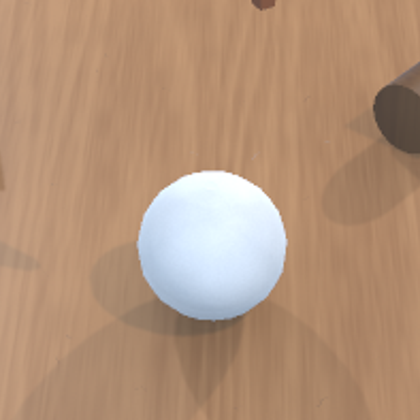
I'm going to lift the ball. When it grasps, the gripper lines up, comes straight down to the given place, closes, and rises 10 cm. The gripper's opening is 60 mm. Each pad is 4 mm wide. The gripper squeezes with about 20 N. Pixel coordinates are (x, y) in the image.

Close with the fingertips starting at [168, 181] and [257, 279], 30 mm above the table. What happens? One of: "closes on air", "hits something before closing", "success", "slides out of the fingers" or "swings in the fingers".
success
